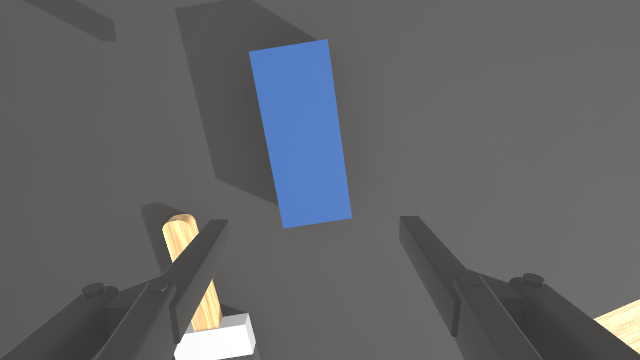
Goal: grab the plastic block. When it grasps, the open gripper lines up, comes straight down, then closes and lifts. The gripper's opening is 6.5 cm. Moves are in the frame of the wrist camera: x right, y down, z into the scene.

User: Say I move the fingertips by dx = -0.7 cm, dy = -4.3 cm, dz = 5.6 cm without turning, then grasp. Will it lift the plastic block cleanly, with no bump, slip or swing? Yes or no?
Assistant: No

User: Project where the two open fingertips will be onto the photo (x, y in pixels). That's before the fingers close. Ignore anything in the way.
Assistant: [243, 137] and [363, 135]

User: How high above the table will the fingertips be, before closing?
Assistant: 3.7 cm

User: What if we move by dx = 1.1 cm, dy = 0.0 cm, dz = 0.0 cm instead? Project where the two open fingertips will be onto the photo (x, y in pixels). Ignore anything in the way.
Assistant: [259, 231] and [428, 228]

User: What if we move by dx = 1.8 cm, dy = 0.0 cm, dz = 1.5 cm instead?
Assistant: [281, 226] and [433, 223]

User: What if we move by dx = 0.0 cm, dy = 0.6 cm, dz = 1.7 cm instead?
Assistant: [239, 240] and [390, 237]

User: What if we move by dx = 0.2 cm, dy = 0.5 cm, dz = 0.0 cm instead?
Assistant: [233, 245] and [403, 242]

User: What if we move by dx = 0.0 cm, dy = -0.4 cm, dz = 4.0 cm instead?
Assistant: [250, 211] and [381, 209]

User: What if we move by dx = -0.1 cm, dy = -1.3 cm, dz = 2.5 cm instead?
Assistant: [241, 194] and [384, 191]
